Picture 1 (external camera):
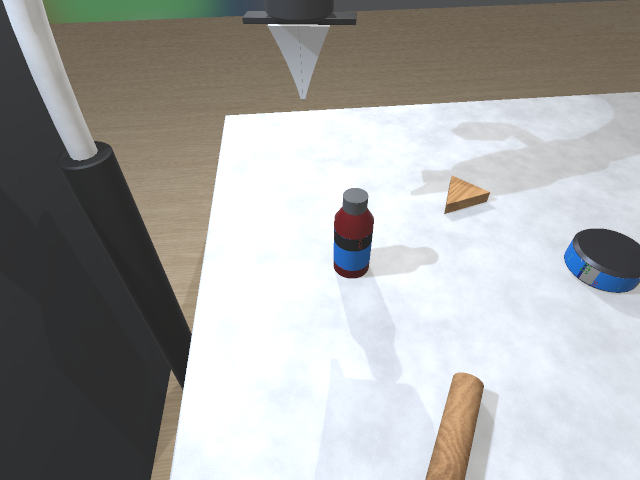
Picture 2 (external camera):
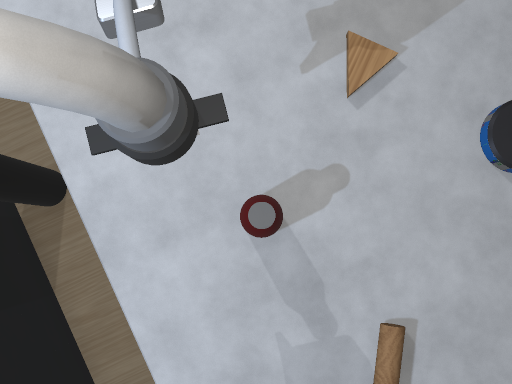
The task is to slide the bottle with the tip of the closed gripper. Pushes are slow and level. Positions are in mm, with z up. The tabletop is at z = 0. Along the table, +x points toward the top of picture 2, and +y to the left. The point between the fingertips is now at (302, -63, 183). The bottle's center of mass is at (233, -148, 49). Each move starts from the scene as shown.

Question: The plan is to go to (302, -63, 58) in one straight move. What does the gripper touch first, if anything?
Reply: Nothing

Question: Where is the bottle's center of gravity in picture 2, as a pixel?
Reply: (261, 216)

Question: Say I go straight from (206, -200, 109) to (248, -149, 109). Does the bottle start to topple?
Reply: Yes
